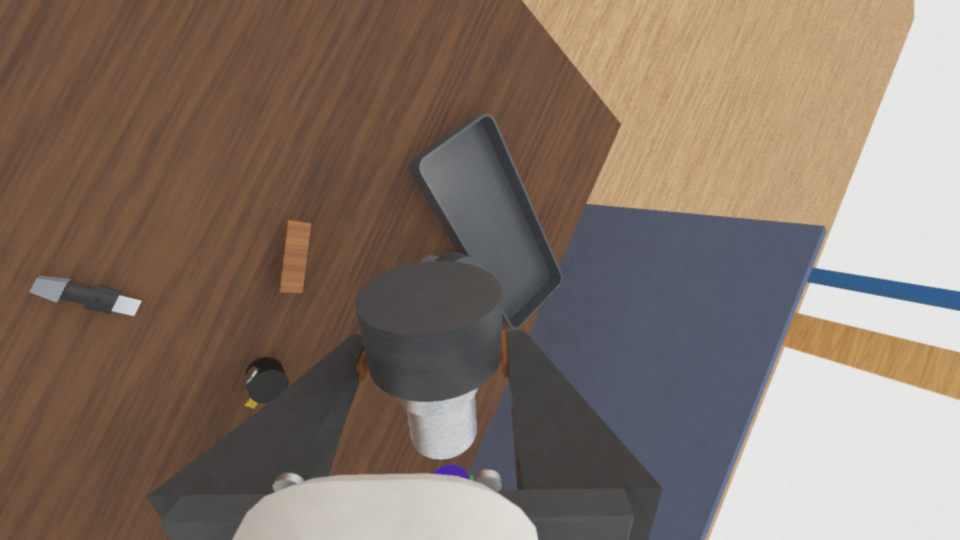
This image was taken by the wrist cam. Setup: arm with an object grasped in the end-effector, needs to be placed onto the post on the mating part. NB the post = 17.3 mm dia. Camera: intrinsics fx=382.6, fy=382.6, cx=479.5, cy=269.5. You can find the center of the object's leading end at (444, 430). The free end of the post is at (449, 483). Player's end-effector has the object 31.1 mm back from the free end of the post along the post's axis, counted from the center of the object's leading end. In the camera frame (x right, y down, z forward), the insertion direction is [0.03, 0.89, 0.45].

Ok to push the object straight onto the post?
Yes. It's lined up and straight, so guide it straight on.
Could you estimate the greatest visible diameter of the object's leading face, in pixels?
66 px
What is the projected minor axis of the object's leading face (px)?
53 px
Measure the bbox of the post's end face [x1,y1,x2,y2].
[428, 464, 470, 503]
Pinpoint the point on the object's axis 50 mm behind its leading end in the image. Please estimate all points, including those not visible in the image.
(432, 321)
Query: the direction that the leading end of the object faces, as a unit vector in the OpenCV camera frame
[0.03, 0.89, 0.45]
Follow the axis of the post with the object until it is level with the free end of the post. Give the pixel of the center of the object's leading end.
(449, 483)
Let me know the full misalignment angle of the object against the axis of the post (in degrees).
0 deg
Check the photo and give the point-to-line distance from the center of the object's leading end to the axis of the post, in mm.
0.0 mm
